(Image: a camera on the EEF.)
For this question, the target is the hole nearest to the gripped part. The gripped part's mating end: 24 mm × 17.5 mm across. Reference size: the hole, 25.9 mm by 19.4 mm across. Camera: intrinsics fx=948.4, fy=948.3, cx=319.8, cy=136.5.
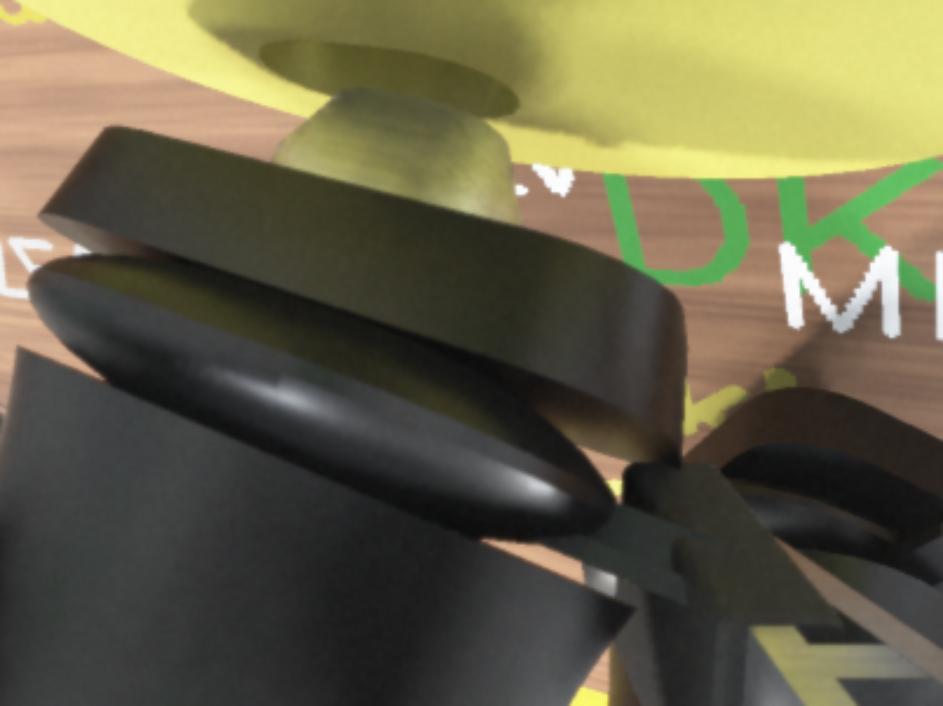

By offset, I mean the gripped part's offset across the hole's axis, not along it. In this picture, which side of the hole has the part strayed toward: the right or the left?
It has strayed toward the right.
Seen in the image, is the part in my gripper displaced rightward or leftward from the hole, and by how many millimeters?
Rightward, 4.2 mm
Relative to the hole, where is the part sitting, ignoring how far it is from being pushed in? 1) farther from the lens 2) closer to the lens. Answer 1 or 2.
2
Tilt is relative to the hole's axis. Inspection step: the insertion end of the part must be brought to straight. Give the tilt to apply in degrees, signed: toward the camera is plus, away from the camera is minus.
7°
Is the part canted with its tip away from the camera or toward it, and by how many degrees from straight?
Tip away from the camera, 7°
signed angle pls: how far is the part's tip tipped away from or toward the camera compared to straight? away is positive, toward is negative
+7°
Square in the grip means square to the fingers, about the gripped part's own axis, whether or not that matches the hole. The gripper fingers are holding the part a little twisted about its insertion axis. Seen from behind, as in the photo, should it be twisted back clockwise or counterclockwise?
Clockwise
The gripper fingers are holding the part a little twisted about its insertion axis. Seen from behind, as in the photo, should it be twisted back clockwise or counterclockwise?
Clockwise
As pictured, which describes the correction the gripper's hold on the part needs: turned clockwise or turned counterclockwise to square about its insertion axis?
It needs to be turned clockwise.
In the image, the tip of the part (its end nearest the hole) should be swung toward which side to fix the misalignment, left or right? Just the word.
left
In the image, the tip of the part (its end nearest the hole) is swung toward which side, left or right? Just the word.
right
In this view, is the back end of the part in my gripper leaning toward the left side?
Yes
